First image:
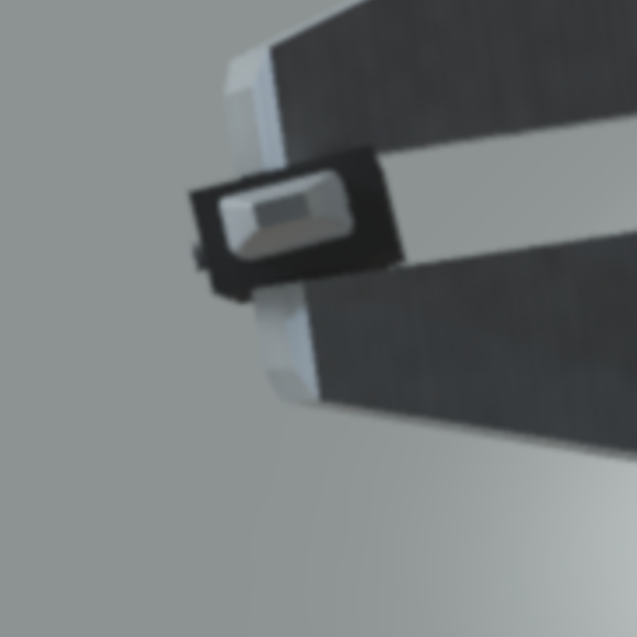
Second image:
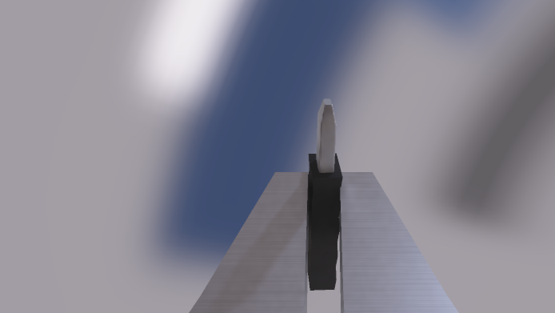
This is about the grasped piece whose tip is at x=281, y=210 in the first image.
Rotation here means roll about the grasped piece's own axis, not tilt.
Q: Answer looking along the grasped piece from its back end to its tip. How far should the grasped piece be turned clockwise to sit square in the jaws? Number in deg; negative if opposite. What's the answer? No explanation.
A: -6
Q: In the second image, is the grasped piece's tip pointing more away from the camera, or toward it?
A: toward
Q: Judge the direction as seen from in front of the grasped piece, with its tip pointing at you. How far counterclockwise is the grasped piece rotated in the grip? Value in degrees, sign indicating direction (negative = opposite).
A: 6
